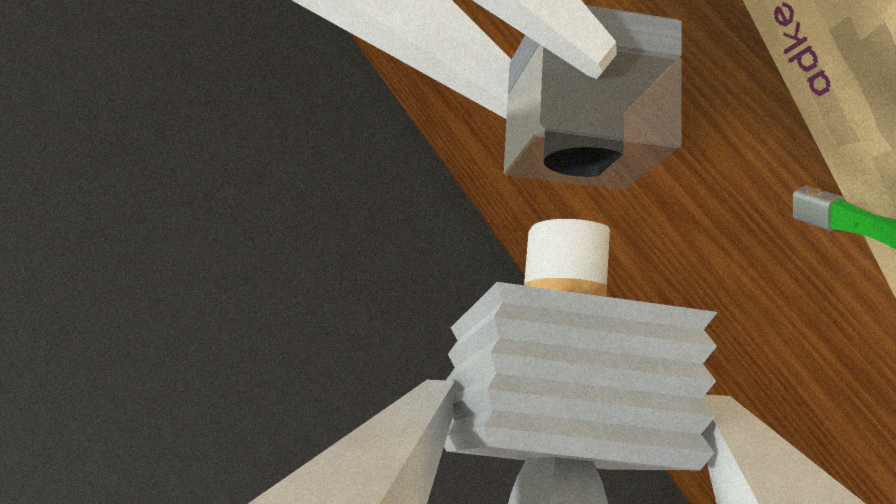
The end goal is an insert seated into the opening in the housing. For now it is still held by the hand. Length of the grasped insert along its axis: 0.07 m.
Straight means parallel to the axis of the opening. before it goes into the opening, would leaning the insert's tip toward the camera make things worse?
no
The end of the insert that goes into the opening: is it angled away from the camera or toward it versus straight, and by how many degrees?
Away from the camera, 2°
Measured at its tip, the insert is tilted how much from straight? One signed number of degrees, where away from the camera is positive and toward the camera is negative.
+2°
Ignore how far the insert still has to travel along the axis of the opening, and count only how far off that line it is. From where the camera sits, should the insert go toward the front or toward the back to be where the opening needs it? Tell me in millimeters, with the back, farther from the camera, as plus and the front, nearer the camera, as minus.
+5.2 mm
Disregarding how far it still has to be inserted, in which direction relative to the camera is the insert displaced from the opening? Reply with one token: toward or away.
toward
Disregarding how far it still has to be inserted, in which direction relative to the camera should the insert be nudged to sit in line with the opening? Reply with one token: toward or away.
away
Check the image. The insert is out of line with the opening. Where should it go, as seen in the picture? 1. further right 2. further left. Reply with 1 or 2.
1
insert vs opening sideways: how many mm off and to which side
2.1 mm, left
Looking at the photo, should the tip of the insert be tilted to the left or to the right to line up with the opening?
To the left.
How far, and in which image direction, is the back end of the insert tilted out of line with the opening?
2° to the left
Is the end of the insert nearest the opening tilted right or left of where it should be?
right
